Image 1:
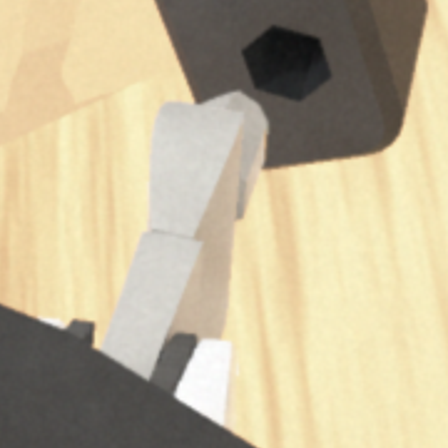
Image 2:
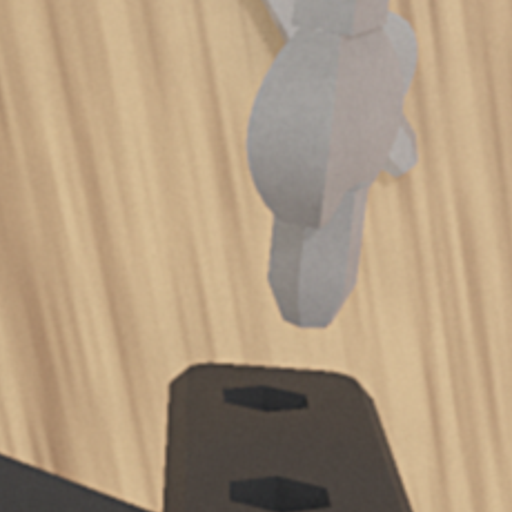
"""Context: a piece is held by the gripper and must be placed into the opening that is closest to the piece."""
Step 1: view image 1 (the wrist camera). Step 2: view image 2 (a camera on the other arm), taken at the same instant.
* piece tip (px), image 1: (237, 111)
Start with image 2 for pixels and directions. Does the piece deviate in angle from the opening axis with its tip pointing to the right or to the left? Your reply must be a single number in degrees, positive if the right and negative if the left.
-1
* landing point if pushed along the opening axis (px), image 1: (252, 61)
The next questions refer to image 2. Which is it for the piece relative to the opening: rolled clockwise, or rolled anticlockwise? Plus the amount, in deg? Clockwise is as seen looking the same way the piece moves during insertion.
21° clockwise
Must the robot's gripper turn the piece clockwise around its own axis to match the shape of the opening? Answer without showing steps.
no
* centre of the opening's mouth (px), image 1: (286, 64)
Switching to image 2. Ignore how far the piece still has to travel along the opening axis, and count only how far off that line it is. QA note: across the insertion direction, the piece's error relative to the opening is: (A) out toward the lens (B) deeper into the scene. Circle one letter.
A
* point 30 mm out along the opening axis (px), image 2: (290, 83)
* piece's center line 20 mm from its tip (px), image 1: (189, 235)
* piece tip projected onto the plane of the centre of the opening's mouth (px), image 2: (300, 403)
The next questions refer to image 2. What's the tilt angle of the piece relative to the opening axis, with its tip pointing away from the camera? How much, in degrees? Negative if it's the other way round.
3
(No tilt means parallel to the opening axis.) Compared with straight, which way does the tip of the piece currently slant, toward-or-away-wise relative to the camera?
Away from the camera
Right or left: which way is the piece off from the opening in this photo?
It's off to the right.
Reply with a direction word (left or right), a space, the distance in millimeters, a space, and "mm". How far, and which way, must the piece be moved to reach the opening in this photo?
left 4 mm
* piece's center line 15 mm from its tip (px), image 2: (324, 165)
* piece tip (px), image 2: (307, 321)
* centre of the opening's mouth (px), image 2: (265, 398)
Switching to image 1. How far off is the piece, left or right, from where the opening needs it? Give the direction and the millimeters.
3 mm left
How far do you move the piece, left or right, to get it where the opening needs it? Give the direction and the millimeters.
3 mm right
